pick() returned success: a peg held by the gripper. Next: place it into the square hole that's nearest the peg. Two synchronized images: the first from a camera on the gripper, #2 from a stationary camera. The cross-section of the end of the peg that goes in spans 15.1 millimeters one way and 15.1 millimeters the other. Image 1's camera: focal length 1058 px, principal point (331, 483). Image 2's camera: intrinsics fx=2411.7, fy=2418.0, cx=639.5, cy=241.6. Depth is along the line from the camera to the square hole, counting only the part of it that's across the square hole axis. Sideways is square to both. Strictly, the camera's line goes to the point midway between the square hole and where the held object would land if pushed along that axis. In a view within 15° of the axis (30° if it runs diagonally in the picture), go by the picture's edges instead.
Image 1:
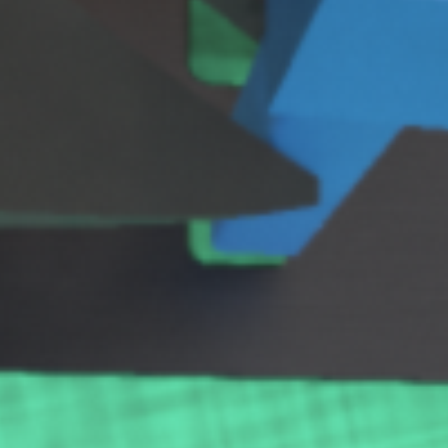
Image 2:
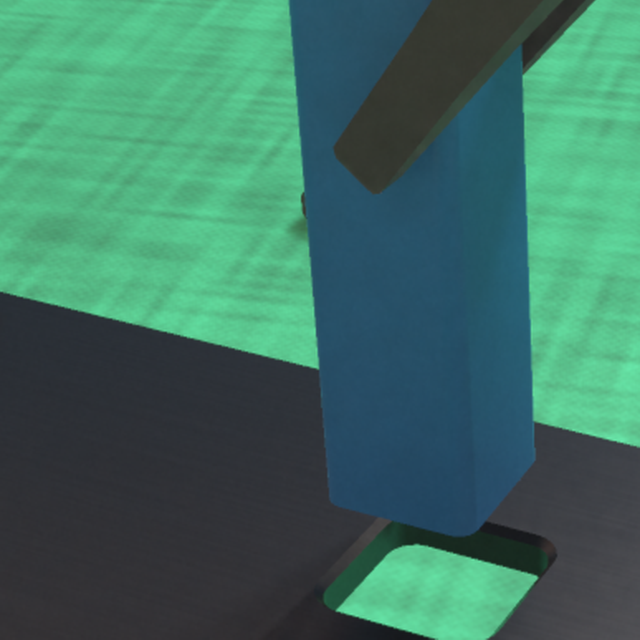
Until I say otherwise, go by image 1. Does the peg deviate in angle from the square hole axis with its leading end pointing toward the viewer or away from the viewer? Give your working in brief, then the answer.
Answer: Leading end at (256, 208)
50 mm back along its center line: (332, 79)
If it were straight, that would be at (329, 93)
The difference has a component of 13.5 px away from the viewer
At about 8.01 px/mm, that's 13.5 / 8.01 = 1.7 mm
Its top leans asin(1.7 / 50) = 2° that way, so its leading end points toward the viewer
=> Toward

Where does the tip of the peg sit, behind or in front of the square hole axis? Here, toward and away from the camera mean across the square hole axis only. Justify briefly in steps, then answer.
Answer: Image 1: leading end at (256, 208), square hole at (241, 212)
Image 2: leading end at (433, 477), square hole at (437, 571)
Let g be the gap along the axis, d the offset away from image 1's camera, and s the offset to the right in image 1
s ≈ 1.7 mm
In image 1 it looks 1.9 mm out along the axis: 0.31 g + 0.95 d - 0.01 s = 1.9
In image 2 it looks 8.6 mm out along the axis: 0.82 g - 0.29 d + 0.49 s = 8.6
Solving: g = 9.1 mm, d = -1.0 mm
=> In front

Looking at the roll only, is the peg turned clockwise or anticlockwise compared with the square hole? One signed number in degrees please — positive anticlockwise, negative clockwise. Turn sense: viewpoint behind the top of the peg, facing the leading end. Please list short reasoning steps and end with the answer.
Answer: Across its leading end, its midline runs from (210, 205) to (301, 211)
Matched to the square hole, that would run from (210, 205) to (301, 211)
So it's rolled about 0°
=> 0
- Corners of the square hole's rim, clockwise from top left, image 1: (191, 159), (289, 166), (290, 265), (191, 260)
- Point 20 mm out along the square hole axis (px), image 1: (261, 178)
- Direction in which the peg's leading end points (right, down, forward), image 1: [-0.25, 0.05, 0.97]
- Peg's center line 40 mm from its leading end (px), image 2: (411, 86)
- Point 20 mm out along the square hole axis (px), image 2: (432, 387)
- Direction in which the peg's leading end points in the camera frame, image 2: [0.01, 0.87, 0.48]
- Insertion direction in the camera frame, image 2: [-0.01, 0.89, 0.46]
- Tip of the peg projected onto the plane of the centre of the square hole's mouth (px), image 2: (435, 559)
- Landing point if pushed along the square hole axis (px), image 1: (247, 222)

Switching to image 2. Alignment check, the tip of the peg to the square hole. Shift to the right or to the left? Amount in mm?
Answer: Right, 0.1 mm

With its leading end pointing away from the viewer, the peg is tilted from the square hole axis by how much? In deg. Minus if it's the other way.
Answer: 2

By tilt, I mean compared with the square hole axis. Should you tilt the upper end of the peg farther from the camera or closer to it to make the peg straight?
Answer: farther
